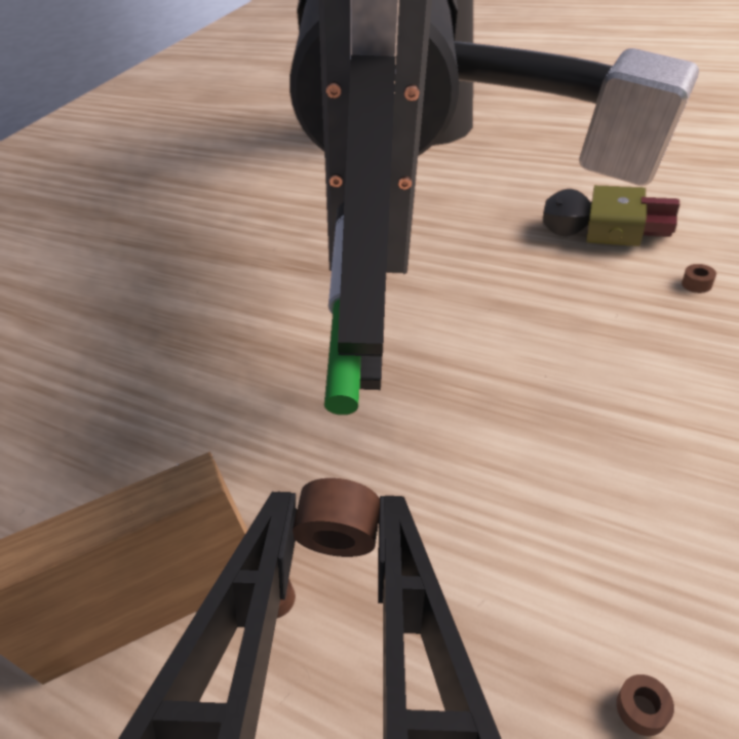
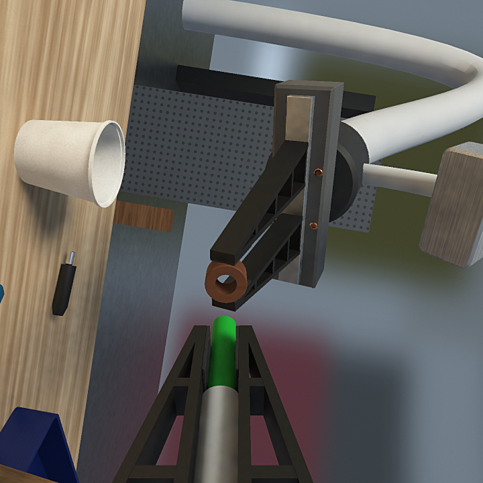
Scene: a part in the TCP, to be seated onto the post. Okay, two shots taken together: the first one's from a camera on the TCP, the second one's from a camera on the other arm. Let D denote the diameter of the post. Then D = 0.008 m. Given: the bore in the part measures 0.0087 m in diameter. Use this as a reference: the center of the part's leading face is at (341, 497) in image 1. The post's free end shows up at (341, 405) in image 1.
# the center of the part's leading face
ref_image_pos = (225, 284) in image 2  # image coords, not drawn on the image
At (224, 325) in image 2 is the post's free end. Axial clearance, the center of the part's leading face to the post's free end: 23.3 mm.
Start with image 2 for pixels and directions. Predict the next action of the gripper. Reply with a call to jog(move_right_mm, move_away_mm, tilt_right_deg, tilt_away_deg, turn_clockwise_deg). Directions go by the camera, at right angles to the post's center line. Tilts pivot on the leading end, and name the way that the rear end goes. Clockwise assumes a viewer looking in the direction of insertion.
jog(0.1, 1.3, 0, -6, 0)
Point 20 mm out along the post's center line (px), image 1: (335, 482)
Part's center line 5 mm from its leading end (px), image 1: (337, 519)
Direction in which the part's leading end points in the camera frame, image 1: [0.13, -0.77, 0.62]
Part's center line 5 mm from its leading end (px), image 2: (226, 279)
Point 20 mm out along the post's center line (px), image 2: (225, 292)
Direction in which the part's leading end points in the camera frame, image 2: [0.01, 0.37, -0.93]
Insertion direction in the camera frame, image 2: [0.01, 0.46, -0.89]
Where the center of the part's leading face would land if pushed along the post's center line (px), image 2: (224, 322)
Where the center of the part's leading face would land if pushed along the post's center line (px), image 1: (346, 405)
